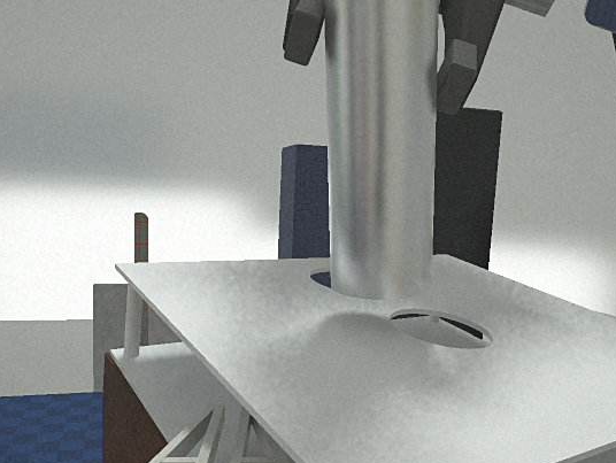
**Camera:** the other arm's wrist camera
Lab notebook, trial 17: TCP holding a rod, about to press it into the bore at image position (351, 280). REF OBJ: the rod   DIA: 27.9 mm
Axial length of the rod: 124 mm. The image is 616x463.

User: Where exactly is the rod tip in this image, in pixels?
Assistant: (380, 284)
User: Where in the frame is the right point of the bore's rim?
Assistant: (393, 288)
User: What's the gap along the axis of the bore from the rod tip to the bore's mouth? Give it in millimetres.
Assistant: 12.3 mm
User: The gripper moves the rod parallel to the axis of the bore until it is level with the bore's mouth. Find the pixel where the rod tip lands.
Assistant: (372, 324)
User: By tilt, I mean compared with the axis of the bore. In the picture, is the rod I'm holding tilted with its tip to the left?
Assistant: No
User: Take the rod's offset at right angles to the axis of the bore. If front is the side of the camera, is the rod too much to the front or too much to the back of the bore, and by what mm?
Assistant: Too much to the front, 41.8 mm.
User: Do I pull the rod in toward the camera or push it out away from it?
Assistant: Push it out away from the camera, 41.8 mm.
